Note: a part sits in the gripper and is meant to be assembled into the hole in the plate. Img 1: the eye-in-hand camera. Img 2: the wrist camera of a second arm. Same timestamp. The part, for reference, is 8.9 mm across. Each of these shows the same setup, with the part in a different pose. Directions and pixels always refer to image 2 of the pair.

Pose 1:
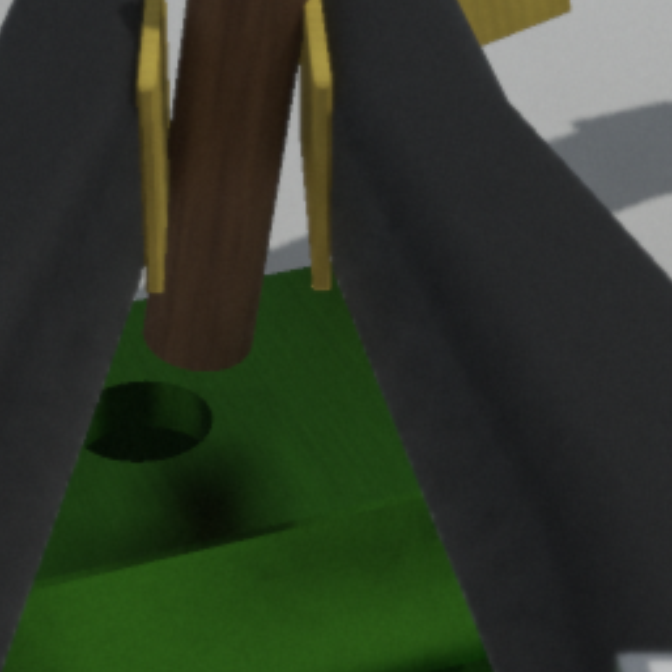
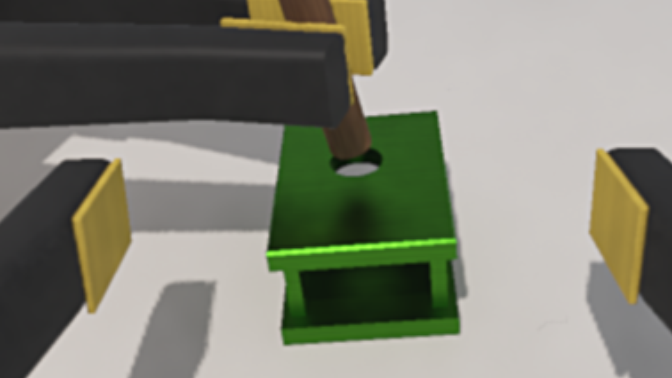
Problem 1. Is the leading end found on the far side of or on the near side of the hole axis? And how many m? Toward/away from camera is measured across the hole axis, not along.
Near side, 0.0048 m

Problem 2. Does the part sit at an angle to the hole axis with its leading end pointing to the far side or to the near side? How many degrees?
Far side, 5°

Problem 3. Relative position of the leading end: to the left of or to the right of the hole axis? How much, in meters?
Left, 0.0007 m
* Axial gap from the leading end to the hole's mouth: 0.0071 m

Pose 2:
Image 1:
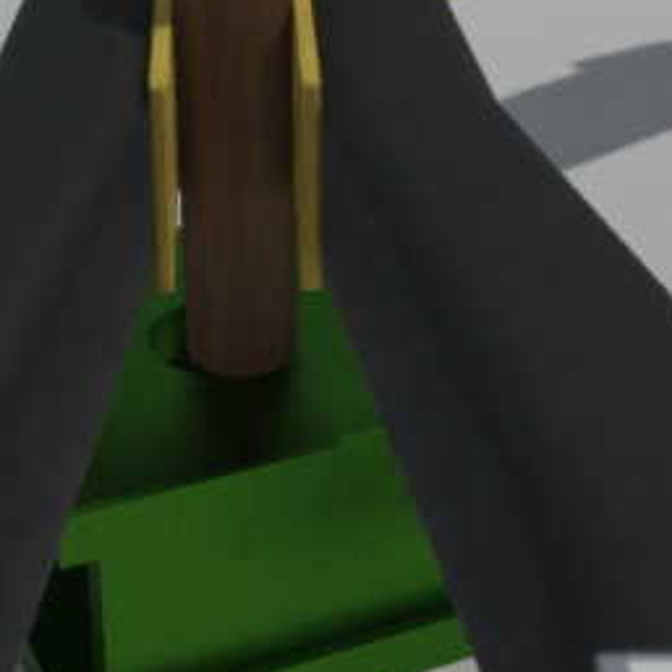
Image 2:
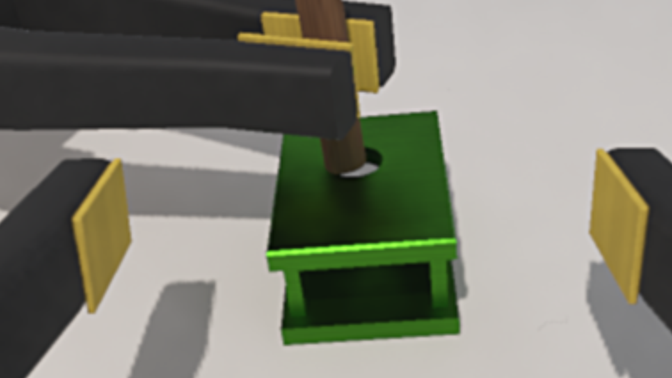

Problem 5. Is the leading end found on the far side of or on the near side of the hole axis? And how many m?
Near side, 0.0009 m

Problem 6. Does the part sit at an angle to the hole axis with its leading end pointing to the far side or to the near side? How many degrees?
Near side, 2°

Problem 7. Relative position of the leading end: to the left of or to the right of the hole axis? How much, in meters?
Left, 0.0024 m
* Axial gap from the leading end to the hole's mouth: 0.0003 m

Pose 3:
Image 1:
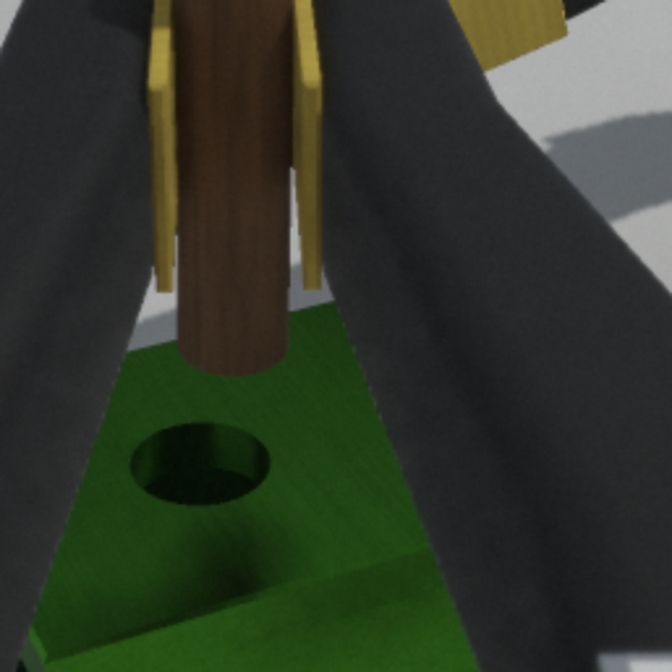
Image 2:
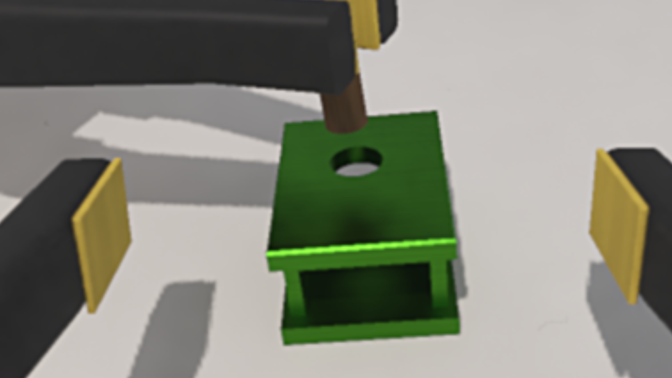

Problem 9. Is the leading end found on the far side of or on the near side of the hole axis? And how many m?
Near side, 0.0027 m

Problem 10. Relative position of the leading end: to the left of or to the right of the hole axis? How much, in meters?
Left, 0.0011 m
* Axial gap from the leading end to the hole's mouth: 0.0111 m

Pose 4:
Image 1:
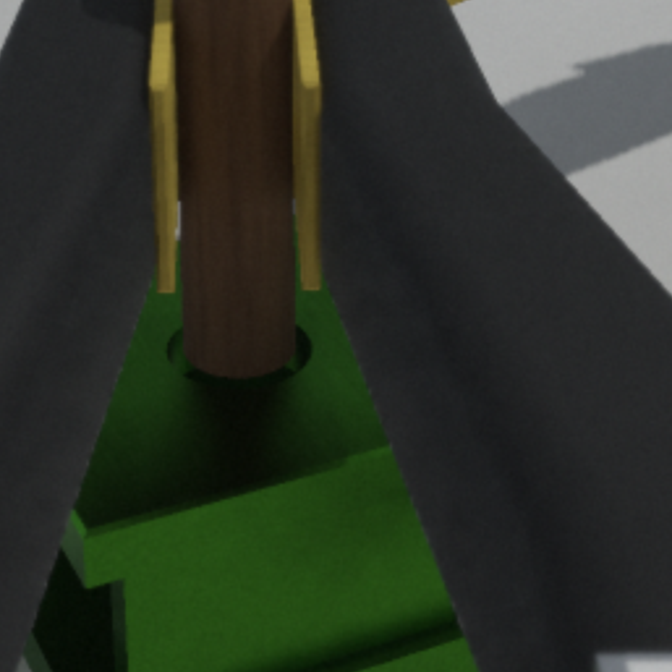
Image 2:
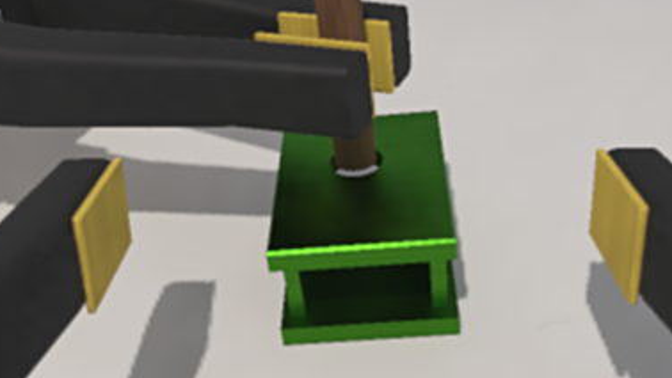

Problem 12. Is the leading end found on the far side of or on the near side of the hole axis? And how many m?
0.0000 m

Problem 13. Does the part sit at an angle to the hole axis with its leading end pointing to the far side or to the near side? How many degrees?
0°

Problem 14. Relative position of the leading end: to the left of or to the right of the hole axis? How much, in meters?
0.0000 m
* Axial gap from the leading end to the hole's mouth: 0.0001 m

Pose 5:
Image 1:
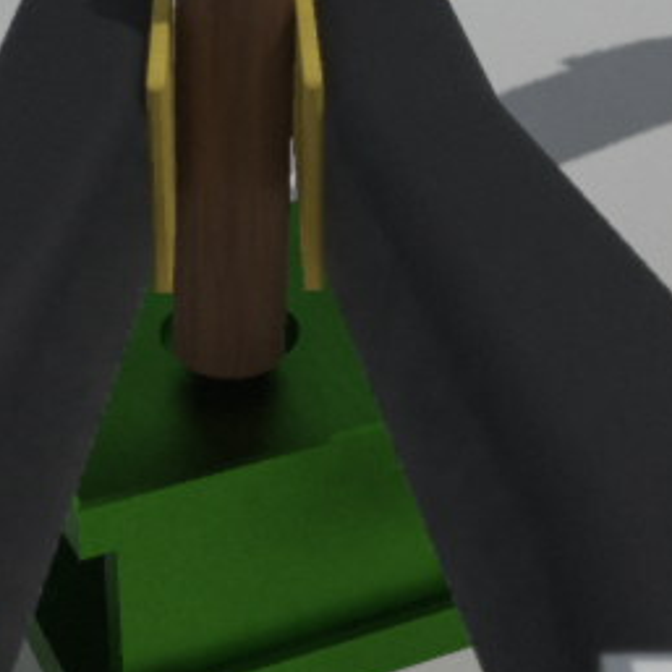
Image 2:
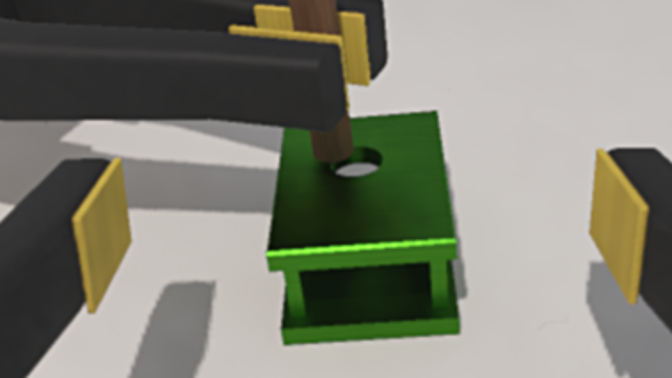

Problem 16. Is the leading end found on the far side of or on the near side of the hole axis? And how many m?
Far side, 0.0025 m

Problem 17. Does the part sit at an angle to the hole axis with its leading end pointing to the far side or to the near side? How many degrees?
Far side, 2°

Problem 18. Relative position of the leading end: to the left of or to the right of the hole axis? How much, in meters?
Left, 0.0046 m
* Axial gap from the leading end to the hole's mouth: 0.0017 m
